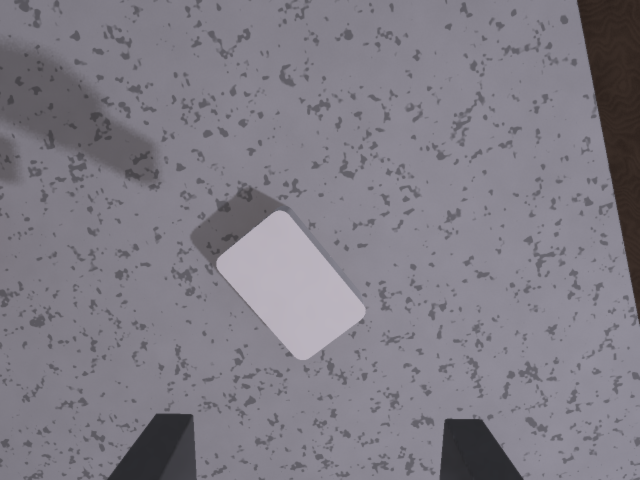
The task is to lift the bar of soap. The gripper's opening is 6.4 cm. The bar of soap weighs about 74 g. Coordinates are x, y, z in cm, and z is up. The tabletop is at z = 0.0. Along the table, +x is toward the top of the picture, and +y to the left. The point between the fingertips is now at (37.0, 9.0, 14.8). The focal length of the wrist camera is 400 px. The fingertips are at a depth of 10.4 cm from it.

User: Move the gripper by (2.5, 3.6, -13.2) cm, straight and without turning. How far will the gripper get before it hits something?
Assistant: About 13.3 cm

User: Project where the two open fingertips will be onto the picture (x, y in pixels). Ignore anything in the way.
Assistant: (201, 247) and (313, 249)

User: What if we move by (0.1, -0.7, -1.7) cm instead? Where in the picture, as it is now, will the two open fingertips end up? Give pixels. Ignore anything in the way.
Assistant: (235, 407) and (447, 411)

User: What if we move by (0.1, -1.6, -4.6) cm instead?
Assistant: (275, 361) and (447, 364)

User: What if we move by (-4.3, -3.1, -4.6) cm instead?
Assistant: (317, 464) and (480, 467)

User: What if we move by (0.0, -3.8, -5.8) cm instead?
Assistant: (333, 347) and (493, 350)

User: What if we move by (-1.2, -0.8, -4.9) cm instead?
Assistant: (257, 386) and (423, 389)

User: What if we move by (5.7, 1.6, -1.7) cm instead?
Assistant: (145, 222) and (378, 226)

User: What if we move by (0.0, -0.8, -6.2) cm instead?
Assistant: (261, 343) and (417, 346)
